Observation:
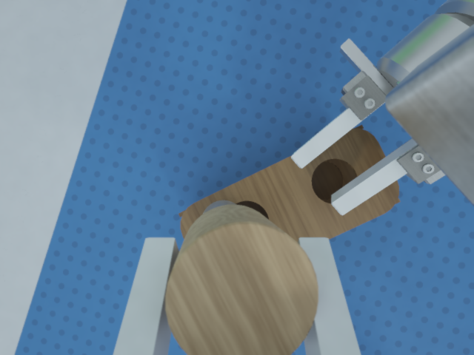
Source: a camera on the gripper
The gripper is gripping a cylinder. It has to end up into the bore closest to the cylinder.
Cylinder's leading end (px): (223, 221)
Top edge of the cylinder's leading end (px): (223, 200)
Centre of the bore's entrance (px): (246, 223)
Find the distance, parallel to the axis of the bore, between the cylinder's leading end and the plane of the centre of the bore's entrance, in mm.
Unclear when looking along the axis: probably 0 to 20 mm. A side view would help.
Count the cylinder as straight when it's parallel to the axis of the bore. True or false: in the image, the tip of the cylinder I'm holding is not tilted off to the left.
False
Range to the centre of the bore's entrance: 18.6 cm
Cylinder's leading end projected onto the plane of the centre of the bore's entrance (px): (223, 221)
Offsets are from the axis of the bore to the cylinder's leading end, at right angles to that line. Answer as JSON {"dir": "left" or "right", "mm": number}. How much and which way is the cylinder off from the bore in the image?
{"dir": "left", "mm": 17}
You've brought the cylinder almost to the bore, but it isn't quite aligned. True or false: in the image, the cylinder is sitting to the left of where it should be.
True
